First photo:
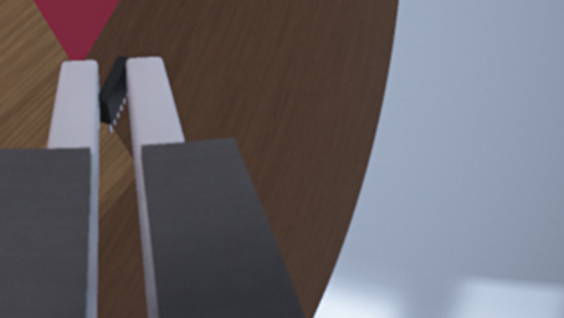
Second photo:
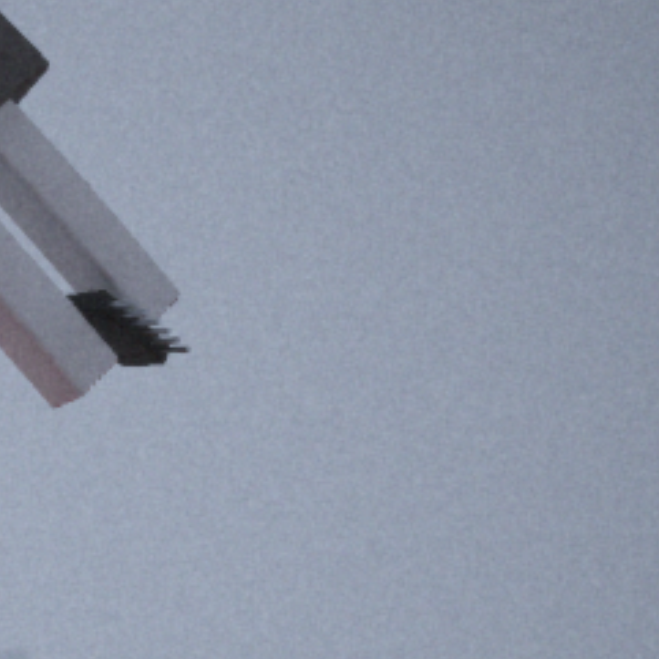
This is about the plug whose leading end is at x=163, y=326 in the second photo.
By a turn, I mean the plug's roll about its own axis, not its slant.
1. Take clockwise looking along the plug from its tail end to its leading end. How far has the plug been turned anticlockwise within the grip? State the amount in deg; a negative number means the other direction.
-23

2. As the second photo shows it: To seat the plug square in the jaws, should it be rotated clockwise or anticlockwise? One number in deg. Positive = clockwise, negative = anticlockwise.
23

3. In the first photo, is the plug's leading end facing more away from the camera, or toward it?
Away
